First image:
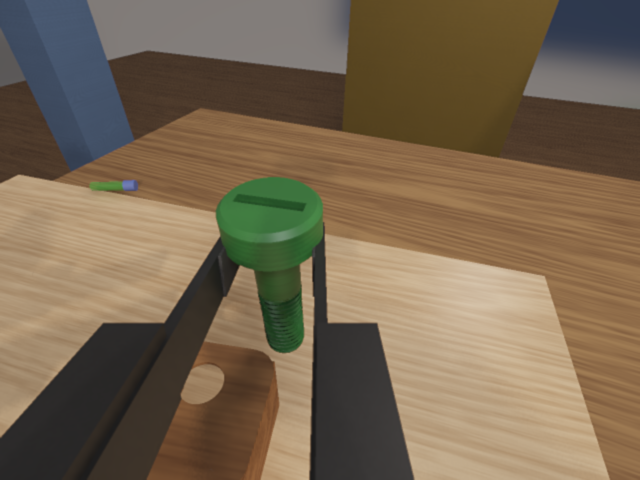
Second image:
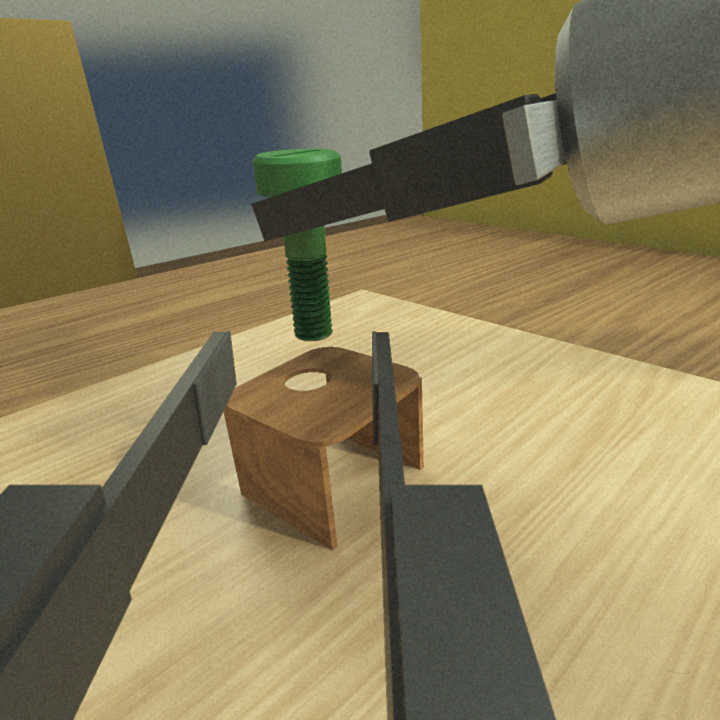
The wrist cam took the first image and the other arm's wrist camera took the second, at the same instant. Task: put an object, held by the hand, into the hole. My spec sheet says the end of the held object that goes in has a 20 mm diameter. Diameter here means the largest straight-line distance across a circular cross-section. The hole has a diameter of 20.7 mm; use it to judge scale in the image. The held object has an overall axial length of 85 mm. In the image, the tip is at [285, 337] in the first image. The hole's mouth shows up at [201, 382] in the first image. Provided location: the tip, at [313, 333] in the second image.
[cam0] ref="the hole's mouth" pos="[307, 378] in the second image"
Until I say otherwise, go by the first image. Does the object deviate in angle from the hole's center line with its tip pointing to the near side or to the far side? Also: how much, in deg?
far side, 2°
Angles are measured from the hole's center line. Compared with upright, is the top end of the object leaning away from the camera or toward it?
toward
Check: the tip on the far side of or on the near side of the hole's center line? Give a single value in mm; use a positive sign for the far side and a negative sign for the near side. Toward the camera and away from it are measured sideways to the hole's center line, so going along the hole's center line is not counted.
+9.4
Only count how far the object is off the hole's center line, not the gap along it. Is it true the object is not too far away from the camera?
No
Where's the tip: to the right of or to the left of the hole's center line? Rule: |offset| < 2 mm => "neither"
right
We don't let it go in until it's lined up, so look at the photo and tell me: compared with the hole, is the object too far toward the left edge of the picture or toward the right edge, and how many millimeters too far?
Toward the right edge, 43.5 mm
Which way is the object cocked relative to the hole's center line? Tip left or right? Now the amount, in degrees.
right, 2°
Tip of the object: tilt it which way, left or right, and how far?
2° to the left
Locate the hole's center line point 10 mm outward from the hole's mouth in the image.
[197, 370]
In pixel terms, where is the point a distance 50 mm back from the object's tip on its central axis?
[277, 271]
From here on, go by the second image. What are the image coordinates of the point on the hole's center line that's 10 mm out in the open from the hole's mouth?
[305, 357]
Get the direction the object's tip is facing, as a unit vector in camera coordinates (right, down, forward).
[0.04, 0.89, 0.46]
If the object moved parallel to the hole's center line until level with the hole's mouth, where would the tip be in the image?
[314, 338]
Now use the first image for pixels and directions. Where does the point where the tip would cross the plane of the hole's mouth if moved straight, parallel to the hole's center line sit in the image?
[285, 340]
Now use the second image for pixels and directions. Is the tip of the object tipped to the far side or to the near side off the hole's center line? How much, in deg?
far side, 3°
